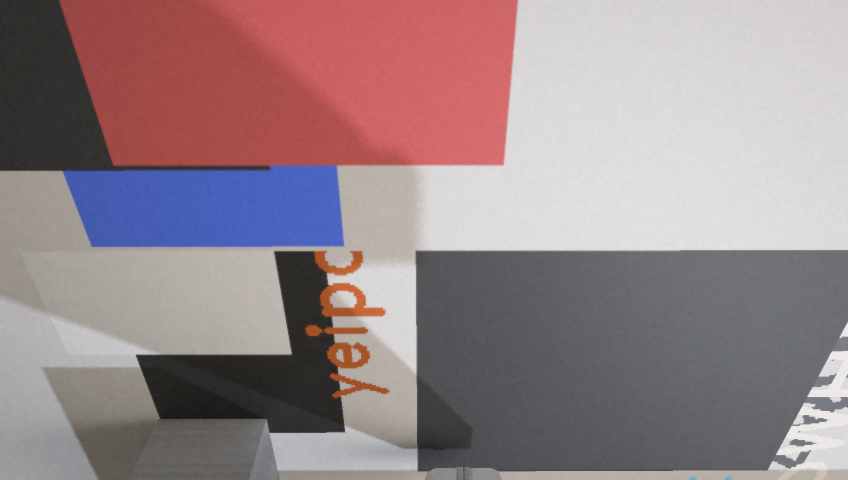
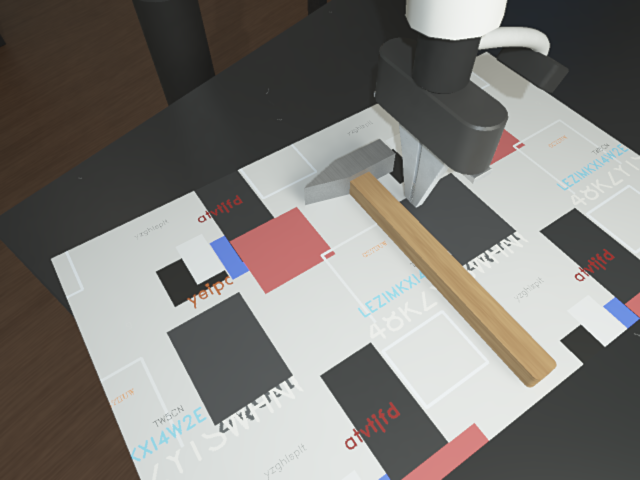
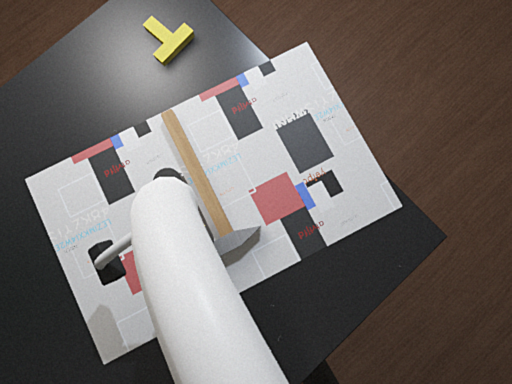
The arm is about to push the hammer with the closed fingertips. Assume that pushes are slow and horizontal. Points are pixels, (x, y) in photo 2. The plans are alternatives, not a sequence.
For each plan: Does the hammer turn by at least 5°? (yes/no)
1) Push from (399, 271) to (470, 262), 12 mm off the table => yes
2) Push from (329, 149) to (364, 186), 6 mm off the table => no
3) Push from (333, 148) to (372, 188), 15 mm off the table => no
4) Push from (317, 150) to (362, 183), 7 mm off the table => no
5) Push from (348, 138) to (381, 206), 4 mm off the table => yes
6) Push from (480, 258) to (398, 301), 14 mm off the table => yes
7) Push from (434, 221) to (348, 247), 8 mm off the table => yes
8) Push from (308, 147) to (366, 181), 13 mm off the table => no
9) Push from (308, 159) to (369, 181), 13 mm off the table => no
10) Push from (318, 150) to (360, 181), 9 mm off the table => no
